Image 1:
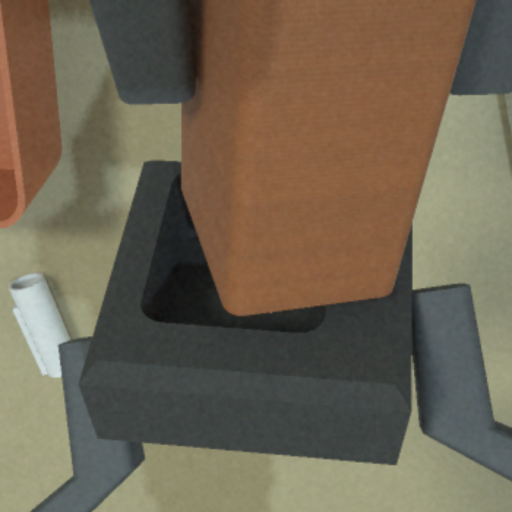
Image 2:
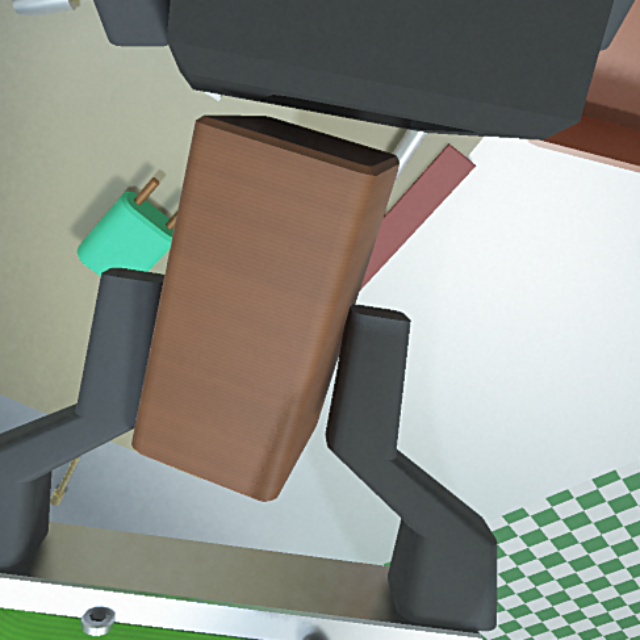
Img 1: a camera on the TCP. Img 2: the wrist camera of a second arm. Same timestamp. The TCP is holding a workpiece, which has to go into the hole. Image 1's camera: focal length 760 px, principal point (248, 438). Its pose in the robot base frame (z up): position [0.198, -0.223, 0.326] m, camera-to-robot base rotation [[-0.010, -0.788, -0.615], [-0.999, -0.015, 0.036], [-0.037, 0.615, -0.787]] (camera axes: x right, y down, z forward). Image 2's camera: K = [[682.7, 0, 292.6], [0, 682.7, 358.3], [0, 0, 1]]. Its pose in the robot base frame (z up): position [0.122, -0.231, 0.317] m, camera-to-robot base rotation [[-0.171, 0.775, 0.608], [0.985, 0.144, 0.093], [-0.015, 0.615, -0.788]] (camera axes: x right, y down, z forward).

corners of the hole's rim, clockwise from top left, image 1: (175, 168), (337, 177), (323, 335), (136, 320)

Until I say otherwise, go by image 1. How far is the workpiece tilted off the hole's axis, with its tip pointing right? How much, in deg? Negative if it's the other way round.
-5.3

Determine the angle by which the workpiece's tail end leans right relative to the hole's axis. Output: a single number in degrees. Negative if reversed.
5.3

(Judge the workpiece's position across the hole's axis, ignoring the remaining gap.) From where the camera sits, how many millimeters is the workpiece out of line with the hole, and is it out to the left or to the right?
6 mm, to the right

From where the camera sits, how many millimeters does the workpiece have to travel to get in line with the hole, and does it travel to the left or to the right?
6 mm, to the left
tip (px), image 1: (281, 239)

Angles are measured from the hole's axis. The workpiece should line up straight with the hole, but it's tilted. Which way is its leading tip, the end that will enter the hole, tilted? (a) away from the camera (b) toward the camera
b

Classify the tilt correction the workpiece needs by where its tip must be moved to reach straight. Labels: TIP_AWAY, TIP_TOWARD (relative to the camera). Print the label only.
TIP_AWAY

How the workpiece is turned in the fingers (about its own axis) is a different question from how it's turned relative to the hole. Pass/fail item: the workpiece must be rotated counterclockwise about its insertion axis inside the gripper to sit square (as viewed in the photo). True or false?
False
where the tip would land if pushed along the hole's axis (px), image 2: (316, 106)
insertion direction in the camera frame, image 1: [0.02, 0.54, 0.84]
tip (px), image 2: (311, 137)
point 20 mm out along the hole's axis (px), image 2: (327, 255)
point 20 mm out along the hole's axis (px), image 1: (238, 124)
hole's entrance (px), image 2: (353, 114)
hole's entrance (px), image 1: (243, 244)
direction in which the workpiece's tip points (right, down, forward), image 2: [0.26, -0.89, -0.38]
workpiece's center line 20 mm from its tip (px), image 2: (274, 274)

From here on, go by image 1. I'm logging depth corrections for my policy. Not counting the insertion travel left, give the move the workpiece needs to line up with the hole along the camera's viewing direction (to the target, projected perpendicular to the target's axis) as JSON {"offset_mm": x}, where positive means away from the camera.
{"offset_mm": 3}

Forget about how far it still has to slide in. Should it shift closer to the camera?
No

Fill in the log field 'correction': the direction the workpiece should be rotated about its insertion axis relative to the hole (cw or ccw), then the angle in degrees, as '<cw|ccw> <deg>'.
cw 21.7

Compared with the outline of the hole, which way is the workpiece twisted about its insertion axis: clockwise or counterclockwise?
It's twisted counterclockwise.
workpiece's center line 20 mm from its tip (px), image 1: (299, 102)
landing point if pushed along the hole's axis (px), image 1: (281, 260)
